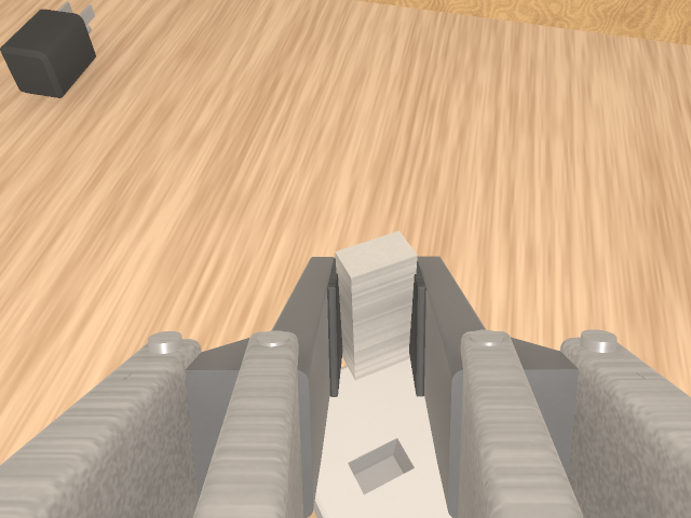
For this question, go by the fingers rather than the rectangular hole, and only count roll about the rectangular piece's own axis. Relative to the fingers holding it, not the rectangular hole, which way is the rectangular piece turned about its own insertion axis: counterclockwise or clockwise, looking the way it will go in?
Counterclockwise
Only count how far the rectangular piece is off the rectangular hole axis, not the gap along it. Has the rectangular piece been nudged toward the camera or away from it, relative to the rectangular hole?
Away from it
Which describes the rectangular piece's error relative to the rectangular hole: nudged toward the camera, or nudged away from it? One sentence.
It's nudged away from the camera.
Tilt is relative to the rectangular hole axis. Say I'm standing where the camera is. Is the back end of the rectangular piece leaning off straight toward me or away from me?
Away
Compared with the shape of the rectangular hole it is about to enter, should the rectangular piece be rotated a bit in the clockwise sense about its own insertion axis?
No
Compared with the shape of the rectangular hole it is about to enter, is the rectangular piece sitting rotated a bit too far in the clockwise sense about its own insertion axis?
Yes
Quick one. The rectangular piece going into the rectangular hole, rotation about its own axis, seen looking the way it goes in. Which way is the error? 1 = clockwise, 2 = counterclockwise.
1
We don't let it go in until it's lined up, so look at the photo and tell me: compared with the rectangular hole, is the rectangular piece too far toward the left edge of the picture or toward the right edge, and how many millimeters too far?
Toward the left edge, 6 mm
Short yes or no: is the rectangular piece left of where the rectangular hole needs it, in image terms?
Yes
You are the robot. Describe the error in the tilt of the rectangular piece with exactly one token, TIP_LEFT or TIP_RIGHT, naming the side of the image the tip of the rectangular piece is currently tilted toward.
TIP_RIGHT
